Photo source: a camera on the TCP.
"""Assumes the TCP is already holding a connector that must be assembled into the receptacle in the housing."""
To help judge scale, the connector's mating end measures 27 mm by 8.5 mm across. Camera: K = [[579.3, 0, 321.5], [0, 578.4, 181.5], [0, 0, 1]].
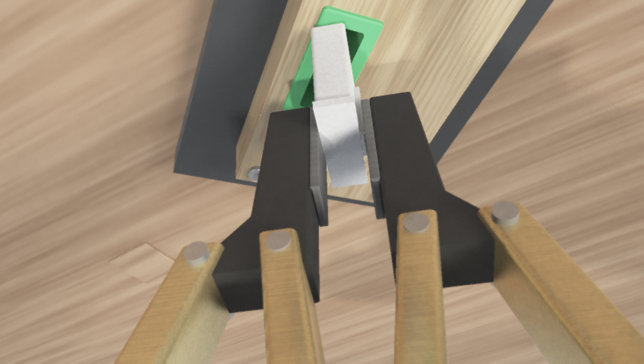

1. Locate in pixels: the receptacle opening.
(330, 71)

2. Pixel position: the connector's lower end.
(335, 66)

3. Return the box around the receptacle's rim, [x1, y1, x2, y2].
[298, 25, 365, 112]

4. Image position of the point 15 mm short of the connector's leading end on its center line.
(338, 105)

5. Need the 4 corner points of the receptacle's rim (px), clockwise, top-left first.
(333, 25), (365, 33), (327, 112), (298, 105)

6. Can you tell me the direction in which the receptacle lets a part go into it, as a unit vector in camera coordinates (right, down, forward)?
[-0.09, -0.74, 0.67]

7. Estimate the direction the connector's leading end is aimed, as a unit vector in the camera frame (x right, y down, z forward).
[-0.05, -0.78, 0.63]

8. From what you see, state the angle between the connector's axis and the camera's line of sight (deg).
40 degrees

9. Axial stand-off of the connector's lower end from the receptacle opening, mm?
1 mm

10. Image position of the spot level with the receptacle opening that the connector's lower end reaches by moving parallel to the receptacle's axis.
(334, 64)

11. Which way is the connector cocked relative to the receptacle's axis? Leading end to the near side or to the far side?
Near side

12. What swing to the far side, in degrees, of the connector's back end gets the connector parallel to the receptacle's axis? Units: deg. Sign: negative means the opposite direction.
-3

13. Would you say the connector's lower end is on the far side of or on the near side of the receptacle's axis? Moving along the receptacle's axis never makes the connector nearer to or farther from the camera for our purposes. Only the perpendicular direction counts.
Near side

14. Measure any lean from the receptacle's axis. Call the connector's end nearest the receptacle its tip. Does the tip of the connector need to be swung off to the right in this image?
No.

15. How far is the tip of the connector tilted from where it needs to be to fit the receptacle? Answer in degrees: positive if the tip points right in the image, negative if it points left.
+3°

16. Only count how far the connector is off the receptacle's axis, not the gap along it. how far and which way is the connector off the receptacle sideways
1 mm right

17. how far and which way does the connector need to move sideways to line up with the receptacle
1 mm left

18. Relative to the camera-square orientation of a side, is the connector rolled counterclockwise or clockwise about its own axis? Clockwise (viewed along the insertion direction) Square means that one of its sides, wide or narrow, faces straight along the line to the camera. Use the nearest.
Counterclockwise

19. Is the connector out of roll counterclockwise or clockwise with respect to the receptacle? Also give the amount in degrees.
Counterclockwise, 30 degrees
